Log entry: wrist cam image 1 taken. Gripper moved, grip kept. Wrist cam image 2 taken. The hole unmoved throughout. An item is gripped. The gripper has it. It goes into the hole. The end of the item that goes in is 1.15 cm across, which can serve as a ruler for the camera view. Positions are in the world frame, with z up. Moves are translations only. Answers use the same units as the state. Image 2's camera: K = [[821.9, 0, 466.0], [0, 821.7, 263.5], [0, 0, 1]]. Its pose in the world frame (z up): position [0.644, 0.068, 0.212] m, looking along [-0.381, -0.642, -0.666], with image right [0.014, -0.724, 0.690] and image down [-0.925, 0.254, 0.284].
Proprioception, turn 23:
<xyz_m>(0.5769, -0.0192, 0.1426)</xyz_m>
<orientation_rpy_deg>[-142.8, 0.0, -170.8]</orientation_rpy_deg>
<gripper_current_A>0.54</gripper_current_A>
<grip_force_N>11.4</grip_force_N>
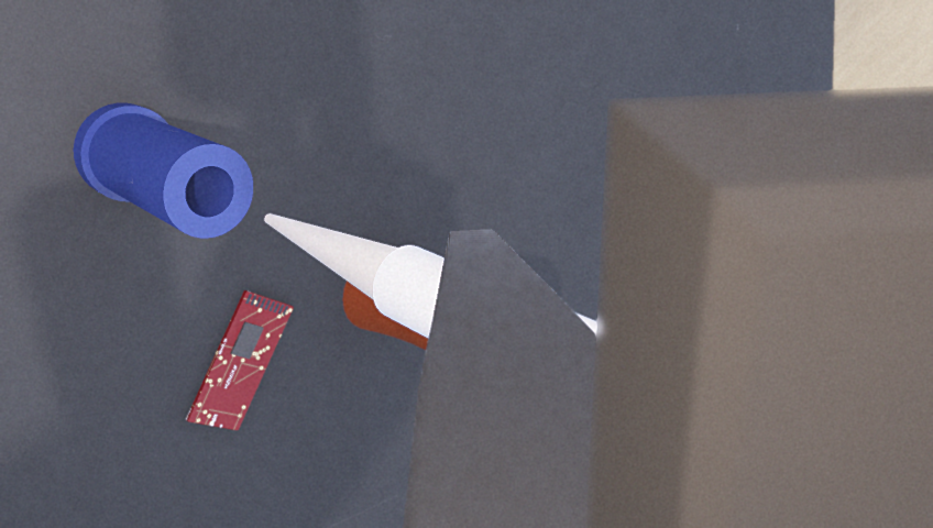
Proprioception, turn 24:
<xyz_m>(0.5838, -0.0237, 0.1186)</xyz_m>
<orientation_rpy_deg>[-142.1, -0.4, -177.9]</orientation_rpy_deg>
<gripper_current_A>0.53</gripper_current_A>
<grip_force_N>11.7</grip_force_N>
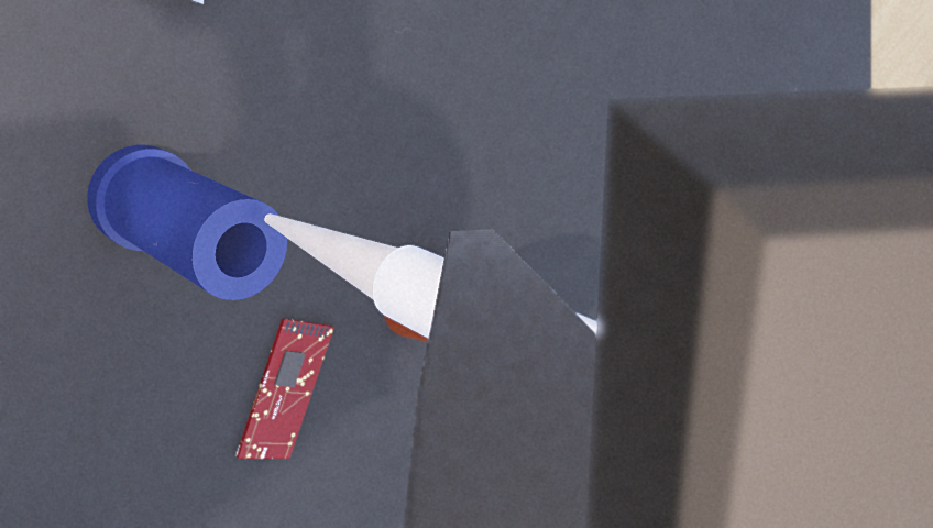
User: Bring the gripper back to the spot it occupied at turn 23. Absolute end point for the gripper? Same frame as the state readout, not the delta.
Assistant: (0.5769, -0.0192, 0.1426)
